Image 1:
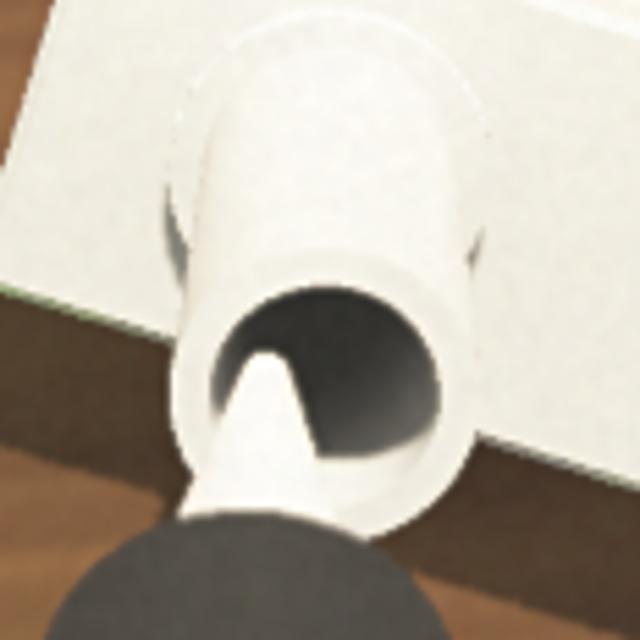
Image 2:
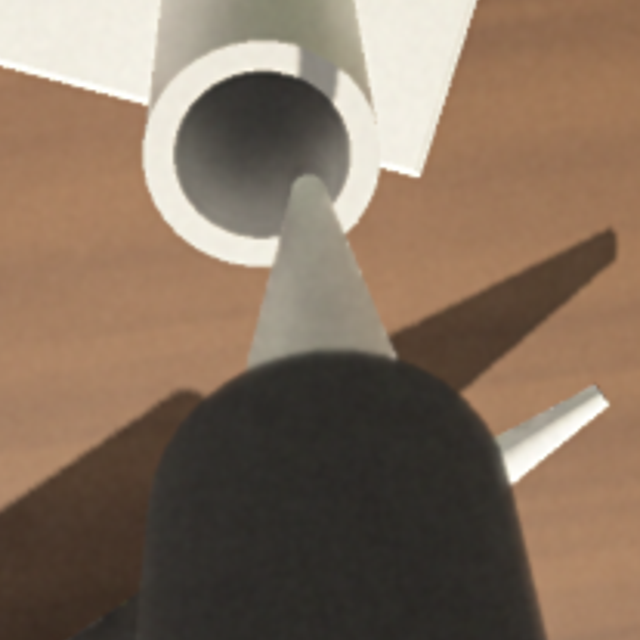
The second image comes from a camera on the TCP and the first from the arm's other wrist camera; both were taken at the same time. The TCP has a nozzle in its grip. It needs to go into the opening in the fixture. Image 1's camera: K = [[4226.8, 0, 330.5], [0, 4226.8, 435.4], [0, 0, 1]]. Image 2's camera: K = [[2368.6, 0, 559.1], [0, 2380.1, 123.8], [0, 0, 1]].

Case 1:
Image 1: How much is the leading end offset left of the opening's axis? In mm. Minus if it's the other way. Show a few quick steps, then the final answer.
Leading end at (265, 376), opening at (324, 396)
Gap along the axis ≈ 2.5 mm
Pushed straight in, it lands at (266, 362)
Its miss has a component of 59.6 px left
Scale that way ≈ 19.66 px/mm
Offset = 59.6 / 19.66 = 3.0 mm
=> 3.0
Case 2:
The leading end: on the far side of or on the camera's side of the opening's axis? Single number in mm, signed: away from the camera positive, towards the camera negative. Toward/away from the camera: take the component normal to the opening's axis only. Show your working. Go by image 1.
Image 1: leading end at (265, 376), opening at (324, 396)
Image 2: leading end at (308, 191), opening at (262, 155)
Let g be the gap along the axis, d the offset away from image 1's camera, and s the offset to the right in image 1
s ≈ -3.0 mm
In image 1 it looks -0.9 mm out along the axis: 0.29 g + 0.96 d + 0.02 s = -0.9
In image 2 it looks 2.5 mm out along the axis: 0.32 g - 0.95 d - 0.04 s = 2.5
Solving: g = 2.6 mm, d = -1.6 mm
=> -1.6
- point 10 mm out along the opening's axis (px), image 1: (323, 456)
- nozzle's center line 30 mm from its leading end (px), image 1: (255, 574)
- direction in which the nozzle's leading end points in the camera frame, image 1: [0.00, -0.30, 0.95]
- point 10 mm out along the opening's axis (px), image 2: (264, 206)
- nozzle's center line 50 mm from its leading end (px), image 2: (334, 550)
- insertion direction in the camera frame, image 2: [-0.13, -0.31, 0.94]
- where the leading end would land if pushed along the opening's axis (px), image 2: (307, 179)
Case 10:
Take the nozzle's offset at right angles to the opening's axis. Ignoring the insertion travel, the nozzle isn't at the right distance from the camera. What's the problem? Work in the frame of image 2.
It's too far from the camera.
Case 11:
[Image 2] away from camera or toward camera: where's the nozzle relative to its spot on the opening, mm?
away from camera, 1.9 mm
